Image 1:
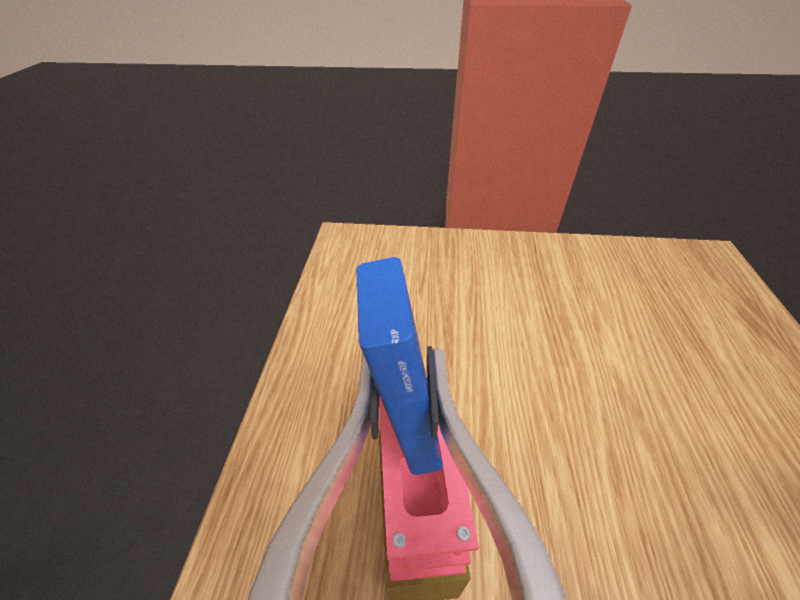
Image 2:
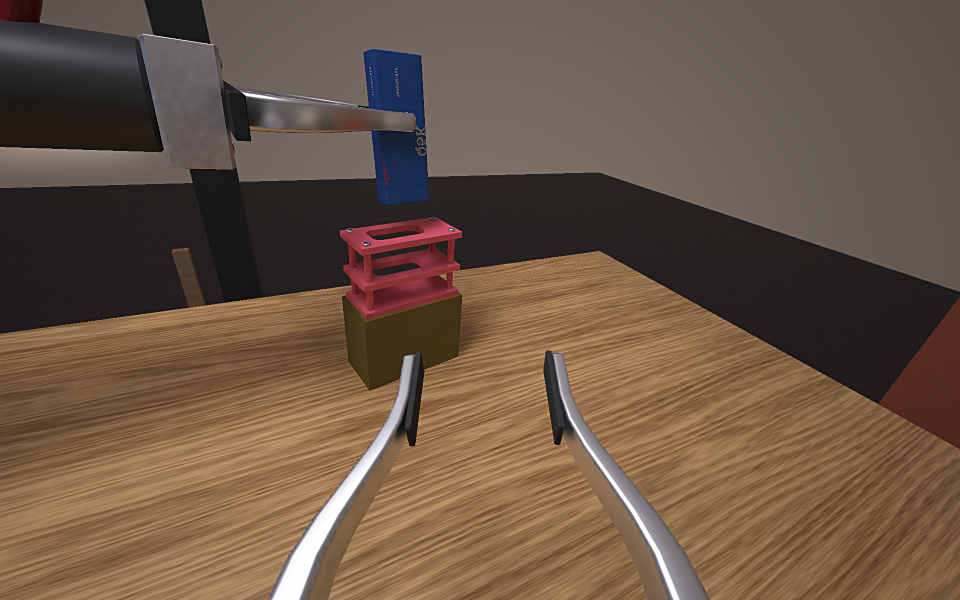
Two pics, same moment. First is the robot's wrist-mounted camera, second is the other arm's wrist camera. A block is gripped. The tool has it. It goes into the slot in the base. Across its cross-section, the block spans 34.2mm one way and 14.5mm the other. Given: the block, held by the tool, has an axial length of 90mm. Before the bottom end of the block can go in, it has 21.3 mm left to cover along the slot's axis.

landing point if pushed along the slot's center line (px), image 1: (420, 454)
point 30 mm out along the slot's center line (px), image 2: (395, 190)
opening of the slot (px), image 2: (396, 232)
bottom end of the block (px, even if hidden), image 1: (421, 434)
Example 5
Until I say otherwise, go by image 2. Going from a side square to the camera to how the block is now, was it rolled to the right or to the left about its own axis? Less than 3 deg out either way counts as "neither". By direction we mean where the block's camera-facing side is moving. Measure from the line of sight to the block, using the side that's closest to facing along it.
right
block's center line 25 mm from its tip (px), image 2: (401, 164)
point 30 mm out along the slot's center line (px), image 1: (424, 441)
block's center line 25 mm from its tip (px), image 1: (413, 407)
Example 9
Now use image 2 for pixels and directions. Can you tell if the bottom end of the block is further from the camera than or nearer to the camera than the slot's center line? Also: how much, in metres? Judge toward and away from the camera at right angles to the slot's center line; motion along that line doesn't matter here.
0.0031 m further
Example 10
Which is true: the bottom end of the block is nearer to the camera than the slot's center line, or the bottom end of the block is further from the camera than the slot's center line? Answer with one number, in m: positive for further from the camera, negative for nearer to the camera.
0.0031
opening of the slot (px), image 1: (422, 469)
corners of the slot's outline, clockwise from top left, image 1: (397, 430), (436, 427), (450, 513), (404, 518)
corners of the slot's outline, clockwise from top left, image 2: (363, 231), (413, 224), (427, 232), (375, 241)
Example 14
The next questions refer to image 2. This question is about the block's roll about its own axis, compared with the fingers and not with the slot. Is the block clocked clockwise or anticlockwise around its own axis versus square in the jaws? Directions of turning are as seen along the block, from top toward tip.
anticlockwise
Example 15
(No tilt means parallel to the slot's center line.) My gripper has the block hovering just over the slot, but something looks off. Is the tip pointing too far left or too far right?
Too far right.
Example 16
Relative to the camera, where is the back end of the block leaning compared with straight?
Away from the camera
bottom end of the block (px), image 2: (404, 201)
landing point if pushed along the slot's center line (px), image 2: (404, 230)
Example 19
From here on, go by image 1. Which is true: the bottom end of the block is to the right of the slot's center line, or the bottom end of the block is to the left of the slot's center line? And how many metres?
0.0013 m left
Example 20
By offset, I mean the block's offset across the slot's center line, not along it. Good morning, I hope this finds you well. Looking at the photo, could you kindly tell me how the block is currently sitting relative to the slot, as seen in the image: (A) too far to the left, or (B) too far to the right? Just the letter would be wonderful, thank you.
A
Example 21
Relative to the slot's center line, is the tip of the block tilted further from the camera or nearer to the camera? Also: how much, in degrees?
1 deg further
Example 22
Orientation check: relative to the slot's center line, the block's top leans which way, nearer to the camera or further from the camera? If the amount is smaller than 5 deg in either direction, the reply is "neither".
neither
